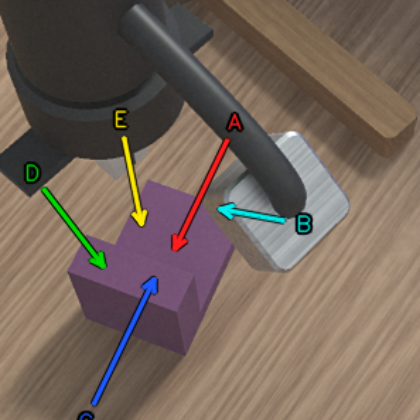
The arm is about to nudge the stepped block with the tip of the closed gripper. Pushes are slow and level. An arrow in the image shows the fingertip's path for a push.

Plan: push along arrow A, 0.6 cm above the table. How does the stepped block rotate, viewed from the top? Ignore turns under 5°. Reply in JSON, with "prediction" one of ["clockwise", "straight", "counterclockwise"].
{"prediction": "straight"}

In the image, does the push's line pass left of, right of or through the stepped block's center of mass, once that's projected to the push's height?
Through it

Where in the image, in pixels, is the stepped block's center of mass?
(152, 278)

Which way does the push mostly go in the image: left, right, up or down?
down

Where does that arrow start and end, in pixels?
From (227, 140) to (175, 248)
